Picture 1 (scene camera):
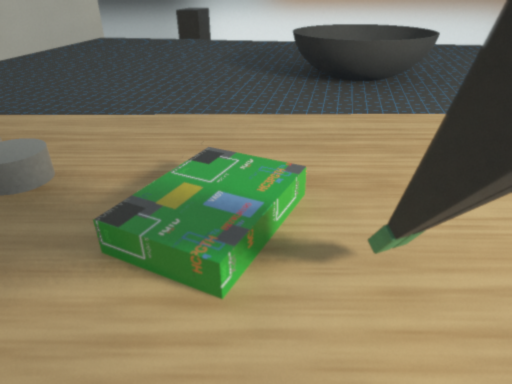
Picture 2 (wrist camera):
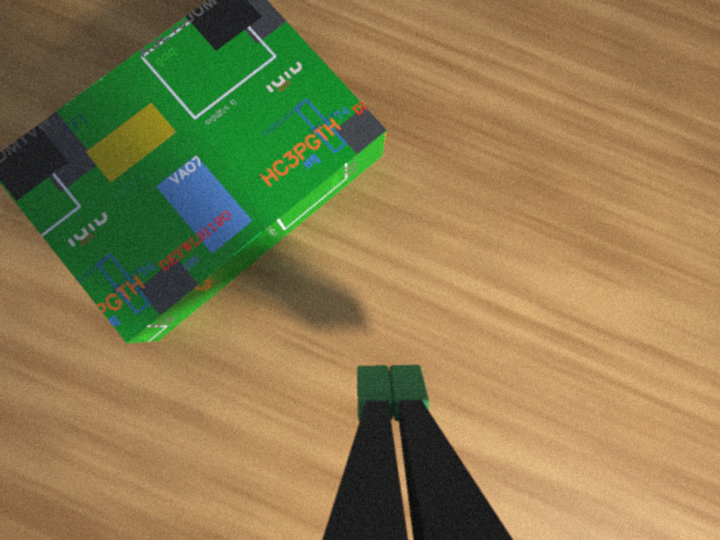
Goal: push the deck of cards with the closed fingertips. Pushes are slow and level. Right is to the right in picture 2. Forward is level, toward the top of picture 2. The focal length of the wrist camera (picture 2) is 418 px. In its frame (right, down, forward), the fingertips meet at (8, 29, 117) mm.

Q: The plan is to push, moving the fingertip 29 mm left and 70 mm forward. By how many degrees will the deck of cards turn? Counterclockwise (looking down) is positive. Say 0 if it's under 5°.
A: 22

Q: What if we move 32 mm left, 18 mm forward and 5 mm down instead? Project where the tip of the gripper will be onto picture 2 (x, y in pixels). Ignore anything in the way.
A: (277, 311)

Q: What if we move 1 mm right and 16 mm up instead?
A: (398, 381)

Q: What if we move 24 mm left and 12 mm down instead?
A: (306, 370)

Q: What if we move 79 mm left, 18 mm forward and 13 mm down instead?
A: (132, 312)
